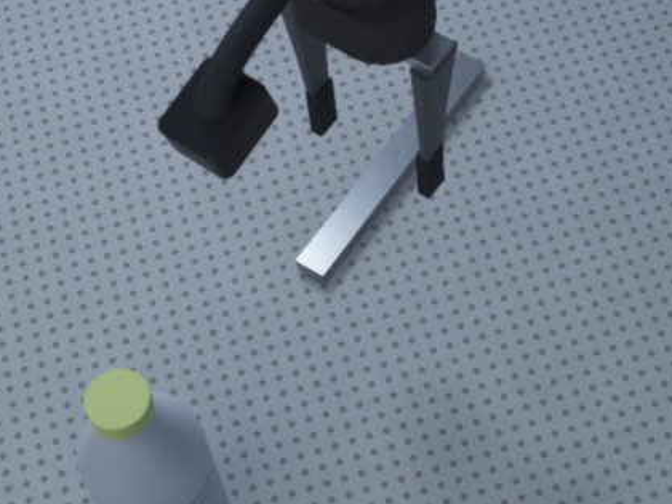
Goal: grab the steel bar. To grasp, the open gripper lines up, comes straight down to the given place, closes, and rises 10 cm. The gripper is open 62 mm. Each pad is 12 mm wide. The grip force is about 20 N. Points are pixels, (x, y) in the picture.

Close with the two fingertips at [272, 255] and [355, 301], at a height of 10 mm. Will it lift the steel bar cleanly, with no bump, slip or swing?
No.
